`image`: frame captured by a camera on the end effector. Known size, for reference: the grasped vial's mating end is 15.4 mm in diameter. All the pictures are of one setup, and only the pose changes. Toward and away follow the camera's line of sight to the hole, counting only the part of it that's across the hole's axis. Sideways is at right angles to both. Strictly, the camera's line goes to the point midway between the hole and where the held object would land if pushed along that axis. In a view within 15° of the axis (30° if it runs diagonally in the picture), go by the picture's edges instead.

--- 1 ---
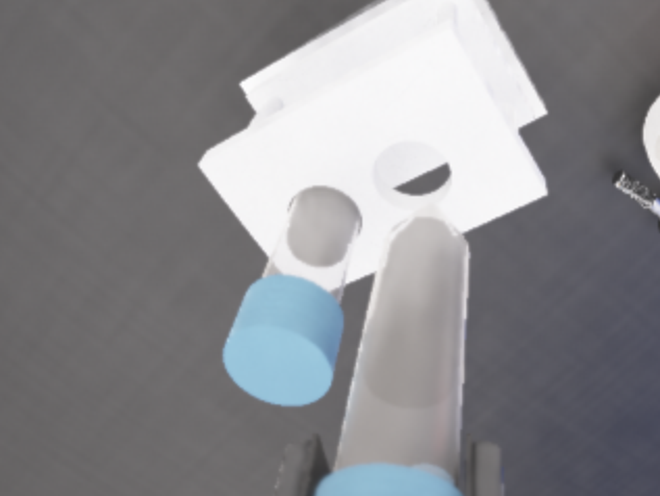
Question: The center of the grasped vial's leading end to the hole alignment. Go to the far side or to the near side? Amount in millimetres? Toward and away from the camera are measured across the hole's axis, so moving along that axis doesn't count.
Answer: near side, 1.2 mm
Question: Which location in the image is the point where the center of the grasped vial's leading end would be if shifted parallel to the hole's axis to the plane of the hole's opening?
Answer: (434, 185)
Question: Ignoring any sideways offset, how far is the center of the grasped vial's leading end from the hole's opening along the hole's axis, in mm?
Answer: 10.1 mm

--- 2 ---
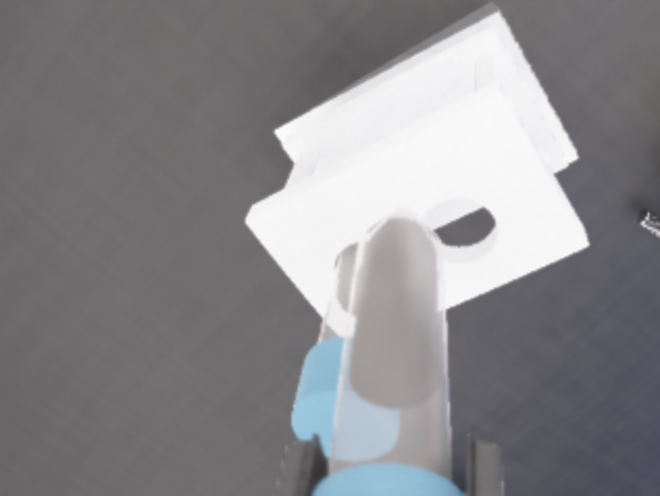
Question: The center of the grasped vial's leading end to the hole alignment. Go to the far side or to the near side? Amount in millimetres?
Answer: far side, 8.7 mm
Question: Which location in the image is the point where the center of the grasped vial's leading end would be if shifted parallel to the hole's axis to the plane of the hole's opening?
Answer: (406, 191)
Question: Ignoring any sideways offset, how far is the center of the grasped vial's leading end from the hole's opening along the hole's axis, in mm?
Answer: 8.4 mm

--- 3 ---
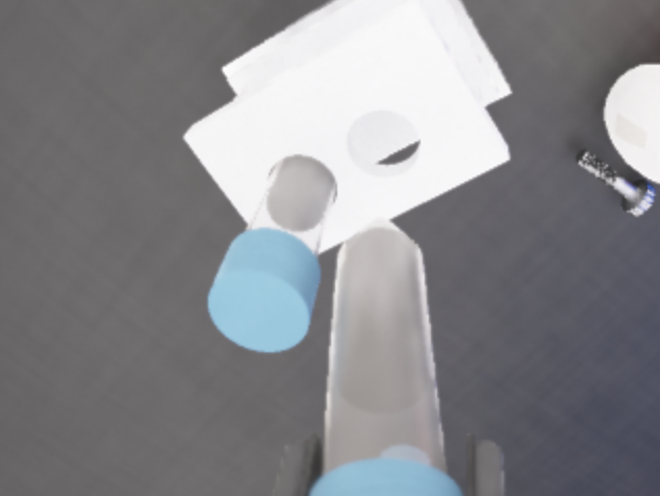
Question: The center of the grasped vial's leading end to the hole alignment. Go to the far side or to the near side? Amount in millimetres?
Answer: near side, 6.4 mm
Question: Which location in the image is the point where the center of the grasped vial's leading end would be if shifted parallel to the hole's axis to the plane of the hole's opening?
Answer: (388, 171)
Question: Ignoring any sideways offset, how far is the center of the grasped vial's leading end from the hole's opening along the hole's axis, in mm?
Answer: 22.5 mm

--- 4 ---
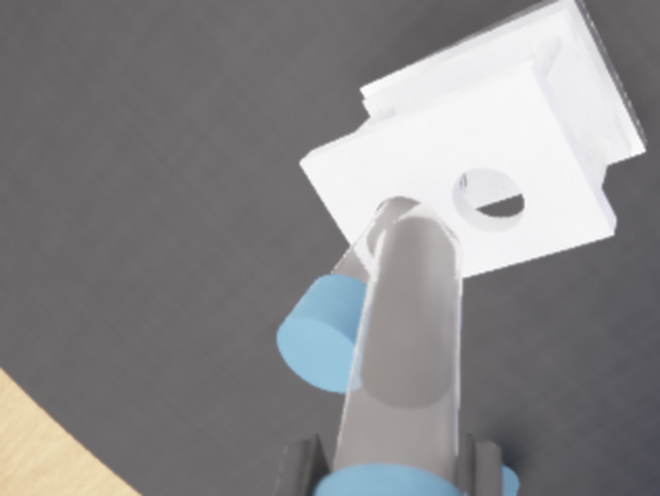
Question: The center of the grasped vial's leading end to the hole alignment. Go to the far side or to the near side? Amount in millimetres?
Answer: far side, 3.3 mm
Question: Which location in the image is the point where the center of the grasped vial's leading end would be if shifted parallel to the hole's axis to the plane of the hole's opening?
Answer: (454, 166)
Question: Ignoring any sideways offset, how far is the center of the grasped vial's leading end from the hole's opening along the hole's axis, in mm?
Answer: 18.7 mm

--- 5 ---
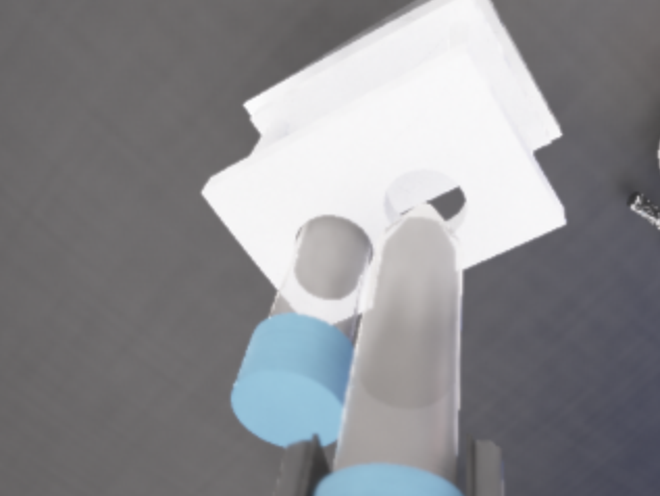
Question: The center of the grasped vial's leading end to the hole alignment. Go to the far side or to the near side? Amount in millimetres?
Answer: 0.0 mm
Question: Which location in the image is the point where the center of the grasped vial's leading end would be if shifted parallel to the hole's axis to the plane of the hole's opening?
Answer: (425, 206)
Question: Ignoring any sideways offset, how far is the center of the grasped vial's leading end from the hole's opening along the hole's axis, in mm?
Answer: 2.1 mm

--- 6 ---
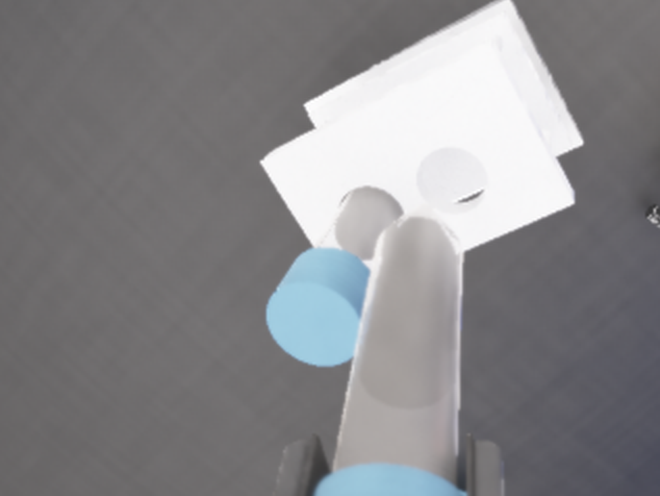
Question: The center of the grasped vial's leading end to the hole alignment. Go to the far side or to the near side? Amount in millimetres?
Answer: far side, 3.1 mm
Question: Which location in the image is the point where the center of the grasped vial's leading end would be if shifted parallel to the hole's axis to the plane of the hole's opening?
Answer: (443, 164)
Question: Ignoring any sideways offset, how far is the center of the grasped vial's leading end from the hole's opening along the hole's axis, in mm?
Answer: 24.7 mm

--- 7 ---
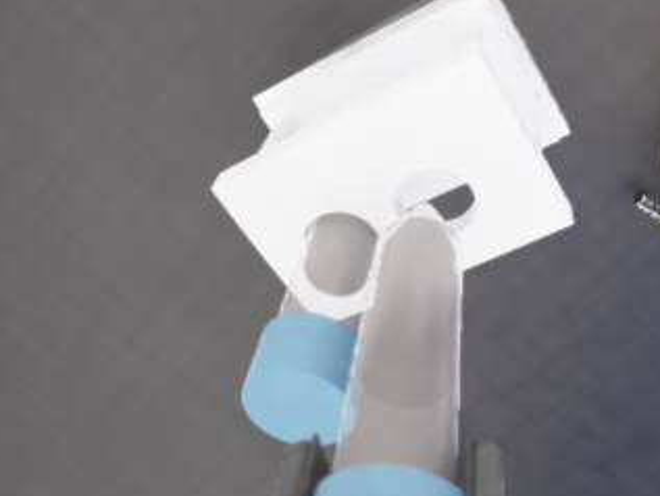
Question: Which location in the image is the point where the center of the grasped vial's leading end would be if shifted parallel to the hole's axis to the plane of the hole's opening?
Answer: (425, 203)
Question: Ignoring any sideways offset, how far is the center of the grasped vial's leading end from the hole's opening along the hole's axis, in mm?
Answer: 2.9 mm

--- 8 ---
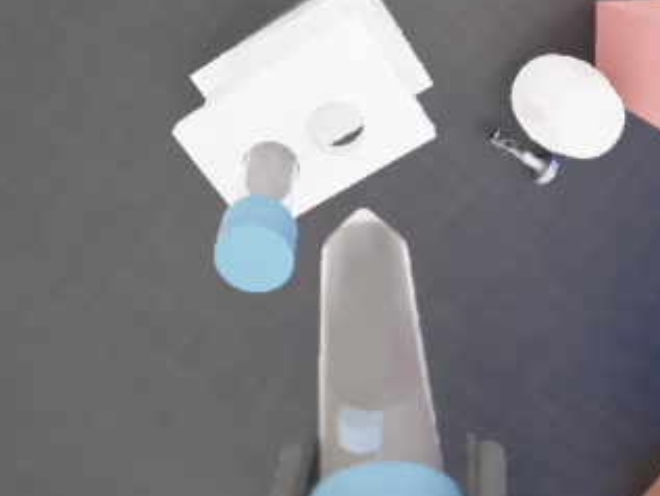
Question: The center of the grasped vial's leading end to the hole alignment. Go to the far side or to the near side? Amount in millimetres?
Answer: far side, 8.8 mm
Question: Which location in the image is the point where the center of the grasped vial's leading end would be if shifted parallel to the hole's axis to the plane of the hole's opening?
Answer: (358, 99)
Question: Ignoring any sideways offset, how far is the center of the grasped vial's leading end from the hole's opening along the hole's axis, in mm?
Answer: 61.3 mm
